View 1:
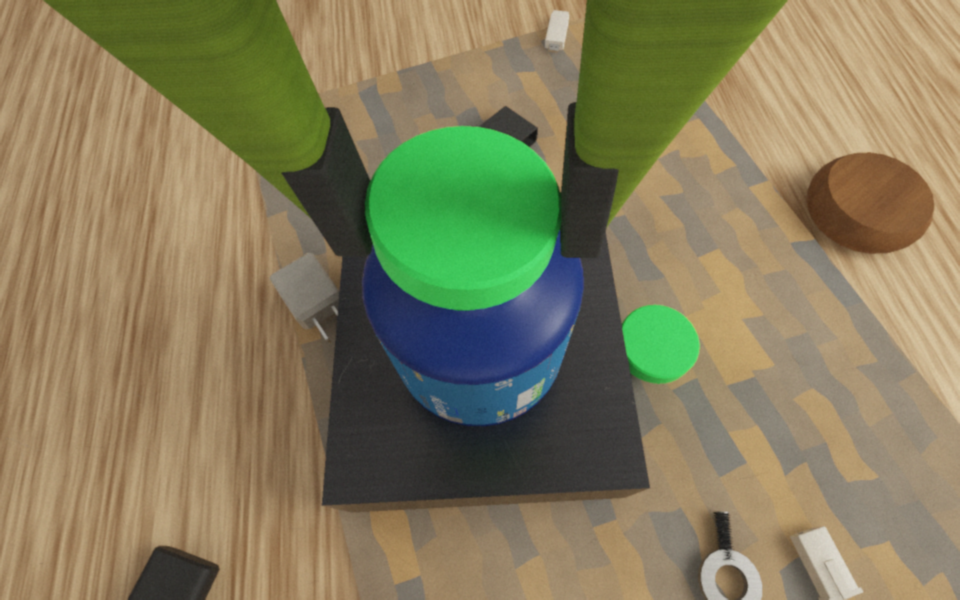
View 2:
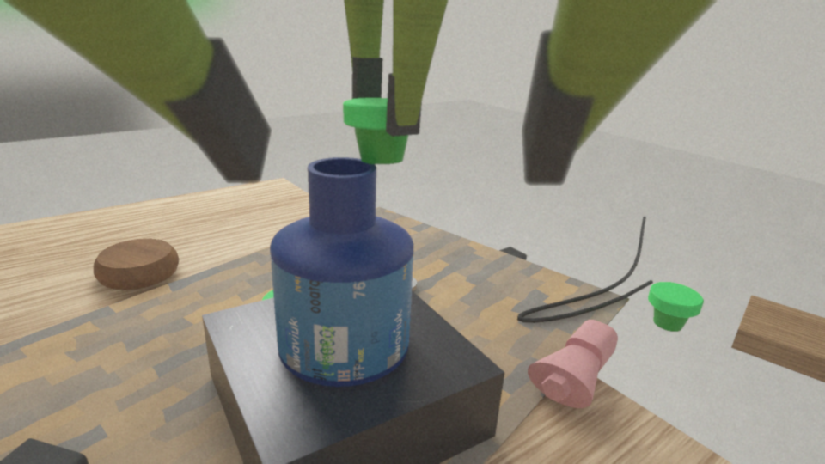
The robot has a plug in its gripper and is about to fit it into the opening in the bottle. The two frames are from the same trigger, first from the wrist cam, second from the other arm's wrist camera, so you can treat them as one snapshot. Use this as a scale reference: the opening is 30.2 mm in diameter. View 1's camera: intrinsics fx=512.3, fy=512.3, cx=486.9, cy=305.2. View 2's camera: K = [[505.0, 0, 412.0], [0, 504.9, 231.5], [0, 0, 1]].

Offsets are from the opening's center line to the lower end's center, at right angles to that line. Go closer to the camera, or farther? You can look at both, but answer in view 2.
Closer.
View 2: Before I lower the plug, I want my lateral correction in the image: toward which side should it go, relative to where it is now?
The left.
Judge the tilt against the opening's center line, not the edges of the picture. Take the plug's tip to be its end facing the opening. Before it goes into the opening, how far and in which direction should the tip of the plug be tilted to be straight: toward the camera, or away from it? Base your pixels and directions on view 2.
4° away from the camera
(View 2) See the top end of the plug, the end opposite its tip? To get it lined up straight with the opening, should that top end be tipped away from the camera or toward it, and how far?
Toward the camera, 4 degrees.
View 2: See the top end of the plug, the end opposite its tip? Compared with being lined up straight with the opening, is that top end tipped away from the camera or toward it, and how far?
Away from the camera, 4 degrees.
